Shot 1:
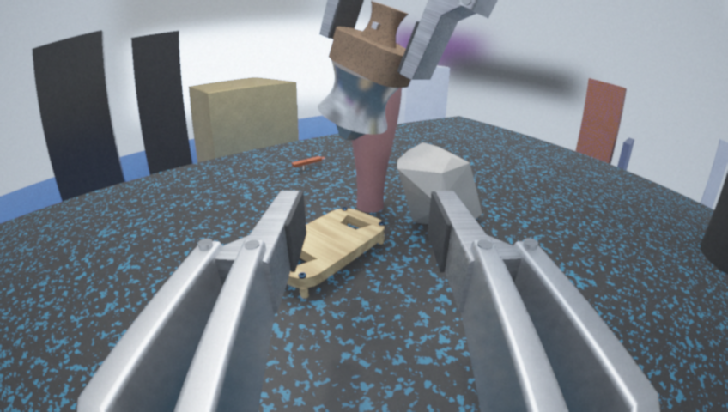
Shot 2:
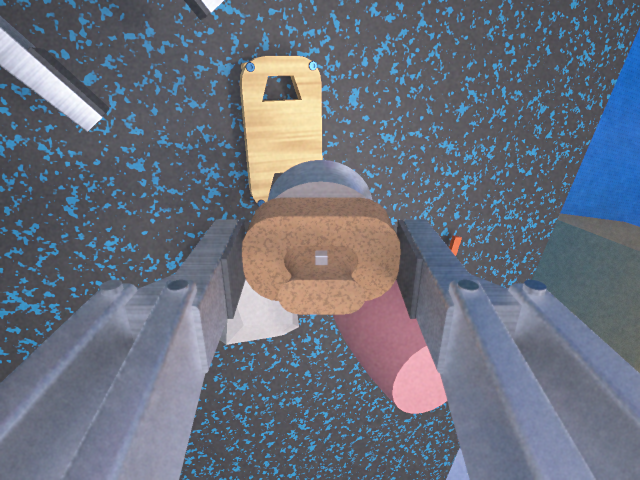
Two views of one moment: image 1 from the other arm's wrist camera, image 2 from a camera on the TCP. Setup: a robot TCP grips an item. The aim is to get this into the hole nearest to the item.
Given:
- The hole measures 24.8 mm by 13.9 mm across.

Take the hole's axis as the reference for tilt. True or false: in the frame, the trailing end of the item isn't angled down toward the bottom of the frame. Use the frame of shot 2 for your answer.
False
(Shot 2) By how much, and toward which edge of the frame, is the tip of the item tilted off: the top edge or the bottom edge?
2° toward the top edge
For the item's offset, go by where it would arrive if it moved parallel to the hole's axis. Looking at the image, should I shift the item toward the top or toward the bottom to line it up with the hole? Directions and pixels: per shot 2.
Shift it toward the bottom of the image.
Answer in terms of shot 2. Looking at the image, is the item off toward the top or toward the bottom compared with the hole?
It's off toward the top of the image.
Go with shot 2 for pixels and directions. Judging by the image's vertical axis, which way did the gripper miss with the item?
Up
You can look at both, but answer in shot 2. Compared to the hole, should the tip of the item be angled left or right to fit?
Left.
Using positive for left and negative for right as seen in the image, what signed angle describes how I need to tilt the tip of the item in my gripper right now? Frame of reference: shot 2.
20°
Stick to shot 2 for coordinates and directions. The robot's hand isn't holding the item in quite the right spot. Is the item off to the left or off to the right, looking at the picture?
It's off to the left.
